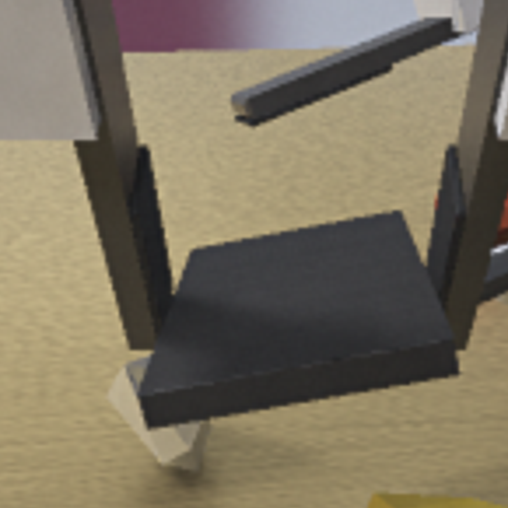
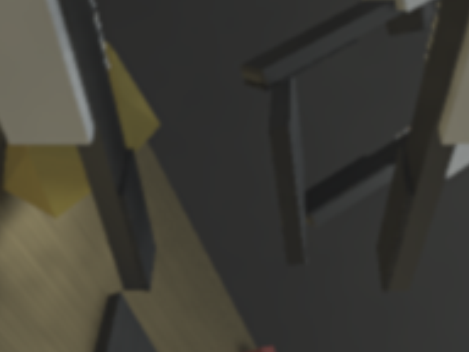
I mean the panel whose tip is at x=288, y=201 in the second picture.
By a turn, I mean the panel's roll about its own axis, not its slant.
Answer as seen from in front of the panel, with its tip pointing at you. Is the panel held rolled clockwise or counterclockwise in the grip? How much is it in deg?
clockwise, 11 deg

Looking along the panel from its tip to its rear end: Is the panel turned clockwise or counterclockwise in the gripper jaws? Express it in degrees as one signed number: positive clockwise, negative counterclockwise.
11

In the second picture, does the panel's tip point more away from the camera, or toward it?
toward

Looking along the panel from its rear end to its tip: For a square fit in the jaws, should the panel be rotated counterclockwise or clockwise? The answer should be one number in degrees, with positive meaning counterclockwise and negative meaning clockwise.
-11

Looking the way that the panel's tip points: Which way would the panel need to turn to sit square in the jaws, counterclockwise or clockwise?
clockwise
